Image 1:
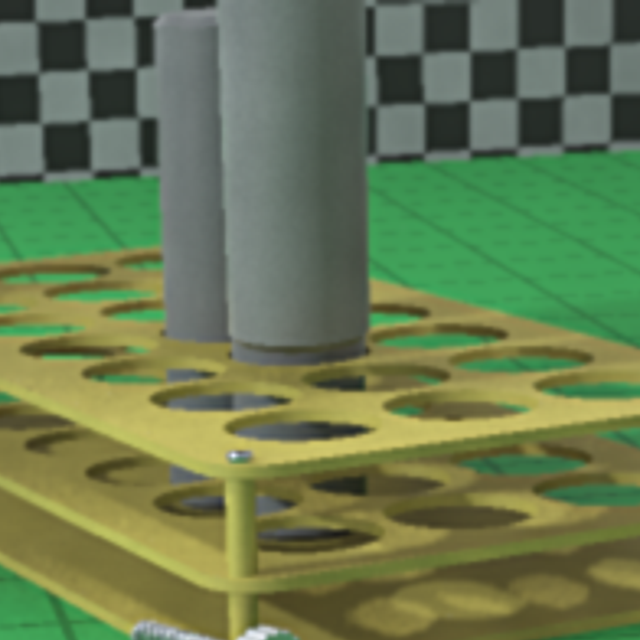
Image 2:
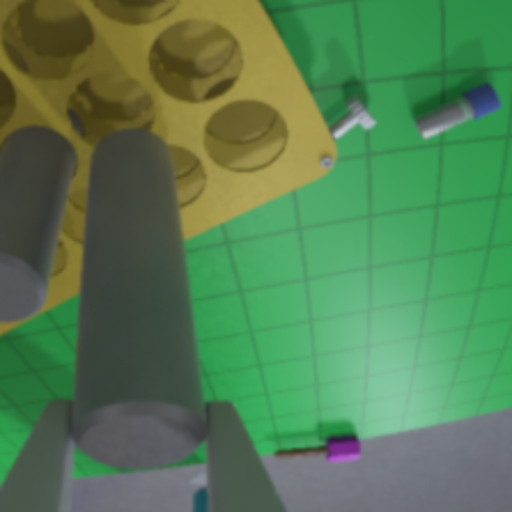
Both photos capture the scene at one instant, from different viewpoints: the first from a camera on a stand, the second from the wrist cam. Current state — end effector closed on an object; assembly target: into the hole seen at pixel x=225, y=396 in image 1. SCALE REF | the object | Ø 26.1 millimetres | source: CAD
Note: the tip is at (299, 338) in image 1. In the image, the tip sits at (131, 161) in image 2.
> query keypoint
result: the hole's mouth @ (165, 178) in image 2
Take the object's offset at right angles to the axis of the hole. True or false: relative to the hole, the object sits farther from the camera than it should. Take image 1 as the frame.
True

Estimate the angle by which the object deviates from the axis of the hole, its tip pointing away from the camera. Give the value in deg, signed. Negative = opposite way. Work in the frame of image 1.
3

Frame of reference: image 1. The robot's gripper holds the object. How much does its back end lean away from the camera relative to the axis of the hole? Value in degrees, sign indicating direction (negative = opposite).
-3

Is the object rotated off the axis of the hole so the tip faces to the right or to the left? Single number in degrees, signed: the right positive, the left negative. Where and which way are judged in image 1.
0

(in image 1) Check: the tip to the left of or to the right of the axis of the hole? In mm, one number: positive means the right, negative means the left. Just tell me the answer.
14.0
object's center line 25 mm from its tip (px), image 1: (296, 202)
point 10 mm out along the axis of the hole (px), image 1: (223, 341)
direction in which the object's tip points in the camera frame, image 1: [0.04, 0.91, 0.41]
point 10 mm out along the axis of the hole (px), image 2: (165, 195)
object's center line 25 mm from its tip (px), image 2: (132, 207)
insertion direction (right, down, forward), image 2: [0.00, -0.79, 0.61]
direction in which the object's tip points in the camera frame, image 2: [-0.06, -0.79, 0.61]
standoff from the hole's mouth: 8.5 mm
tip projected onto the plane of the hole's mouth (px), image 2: (133, 147)
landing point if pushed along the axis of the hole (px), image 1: (300, 384)
